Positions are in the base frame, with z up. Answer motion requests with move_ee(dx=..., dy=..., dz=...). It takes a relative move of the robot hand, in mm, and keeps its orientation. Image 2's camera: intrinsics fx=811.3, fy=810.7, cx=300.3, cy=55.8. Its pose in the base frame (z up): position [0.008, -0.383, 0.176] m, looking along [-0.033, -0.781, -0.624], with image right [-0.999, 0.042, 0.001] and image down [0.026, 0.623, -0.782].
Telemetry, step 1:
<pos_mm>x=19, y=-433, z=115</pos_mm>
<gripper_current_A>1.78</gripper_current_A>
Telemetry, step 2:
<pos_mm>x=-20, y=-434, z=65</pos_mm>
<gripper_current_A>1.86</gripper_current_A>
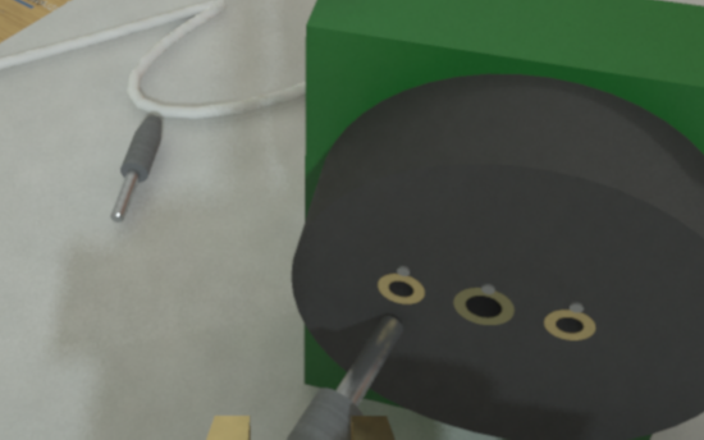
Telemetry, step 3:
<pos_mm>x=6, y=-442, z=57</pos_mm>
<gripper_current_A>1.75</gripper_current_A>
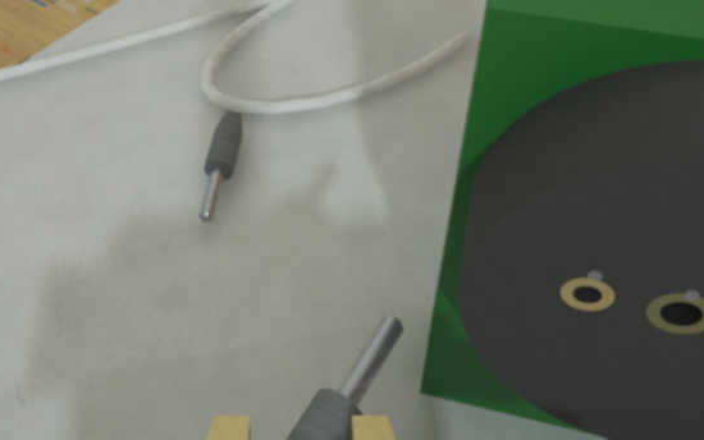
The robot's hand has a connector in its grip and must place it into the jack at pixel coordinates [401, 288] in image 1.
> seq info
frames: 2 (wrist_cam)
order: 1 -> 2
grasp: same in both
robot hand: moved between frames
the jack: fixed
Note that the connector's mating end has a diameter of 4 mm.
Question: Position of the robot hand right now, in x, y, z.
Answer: x=6, y=-442, z=57
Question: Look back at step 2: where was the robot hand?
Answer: x=-20, y=-434, z=65
